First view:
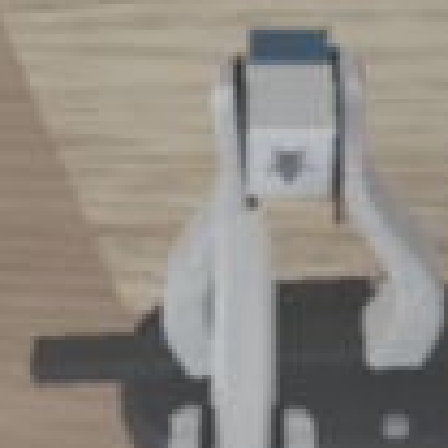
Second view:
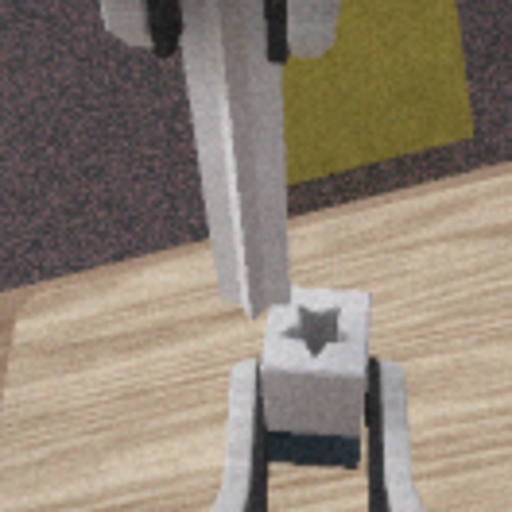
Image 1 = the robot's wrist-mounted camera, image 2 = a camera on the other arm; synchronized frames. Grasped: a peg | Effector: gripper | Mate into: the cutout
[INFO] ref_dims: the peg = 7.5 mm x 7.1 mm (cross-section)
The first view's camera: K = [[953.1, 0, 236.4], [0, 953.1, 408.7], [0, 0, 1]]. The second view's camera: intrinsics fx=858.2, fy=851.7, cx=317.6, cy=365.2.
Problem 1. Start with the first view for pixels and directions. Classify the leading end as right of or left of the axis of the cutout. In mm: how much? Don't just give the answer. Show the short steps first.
Leading end at (244, 223), cutout at (290, 166)
Gap along the axis ≈ 8.5 mm
Pushed straight in, it lands at (245, 178)
Its miss has a component of 44.7 px left
Scale that way ≈ 7.16 px/mm
Offset = 44.7 / 7.16 = 6.2 mm
=> Left, 6.2 mm

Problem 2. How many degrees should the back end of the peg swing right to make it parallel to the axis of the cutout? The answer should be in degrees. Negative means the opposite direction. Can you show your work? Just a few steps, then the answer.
Leading end at (244, 223)
30 mm back along its center line: (242, 408)
If it were straight, that would be at (242, 408)
The difference has a component of 0.0 px right
At about 8.4 px/mm, that's 0.0 / 8.4 = 0.0 mm
Its back end leans asin(0.0 / 30) = 0° that way
=> 0
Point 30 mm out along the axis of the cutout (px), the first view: (294, 339)
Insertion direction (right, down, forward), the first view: [0.01, -0.84, 0.54]
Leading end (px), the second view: (256, 293)
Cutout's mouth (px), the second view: (317, 328)
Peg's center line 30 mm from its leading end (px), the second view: (233, 43)
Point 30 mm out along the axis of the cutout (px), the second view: (317, 117)
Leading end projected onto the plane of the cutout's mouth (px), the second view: (261, 341)

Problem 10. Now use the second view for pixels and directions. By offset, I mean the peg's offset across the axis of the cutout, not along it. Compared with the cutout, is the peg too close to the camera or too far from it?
Too close

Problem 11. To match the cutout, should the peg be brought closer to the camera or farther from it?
Farther
